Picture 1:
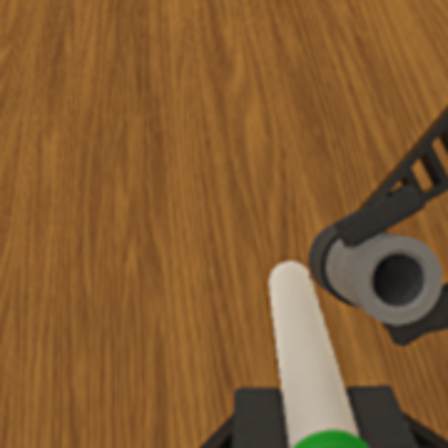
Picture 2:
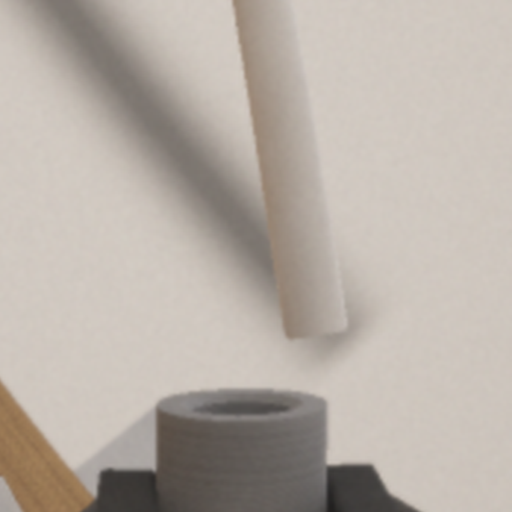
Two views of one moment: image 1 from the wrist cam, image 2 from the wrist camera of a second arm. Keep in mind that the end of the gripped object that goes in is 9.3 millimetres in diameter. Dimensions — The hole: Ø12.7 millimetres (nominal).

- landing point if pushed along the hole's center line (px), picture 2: [316, 370]
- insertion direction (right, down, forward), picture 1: [-0.07, 0.19, 0.98]
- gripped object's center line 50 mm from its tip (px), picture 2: [263, 6]
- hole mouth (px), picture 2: [242, 403]
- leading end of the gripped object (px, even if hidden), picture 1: [289, 280]
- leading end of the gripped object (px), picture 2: [316, 335]
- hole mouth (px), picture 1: [399, 280]
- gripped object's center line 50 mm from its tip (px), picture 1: [306, 361]
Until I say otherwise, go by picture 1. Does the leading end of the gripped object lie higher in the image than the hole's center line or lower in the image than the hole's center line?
higher
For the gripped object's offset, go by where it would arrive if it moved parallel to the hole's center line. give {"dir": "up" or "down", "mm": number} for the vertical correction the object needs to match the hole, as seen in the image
{"dir": "down", "mm": 1}
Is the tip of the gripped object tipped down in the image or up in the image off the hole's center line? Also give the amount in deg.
up, 10°
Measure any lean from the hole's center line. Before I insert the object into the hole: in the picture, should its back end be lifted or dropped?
Lifted
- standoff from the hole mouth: 5 mm
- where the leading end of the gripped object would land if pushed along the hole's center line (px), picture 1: [287, 278]
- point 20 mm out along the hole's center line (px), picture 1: [422, 290]
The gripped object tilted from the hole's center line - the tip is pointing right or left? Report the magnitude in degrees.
right, 3°
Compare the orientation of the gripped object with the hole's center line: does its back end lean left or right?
left
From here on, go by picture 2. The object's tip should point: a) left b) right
a
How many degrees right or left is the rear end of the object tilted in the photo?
8° left.
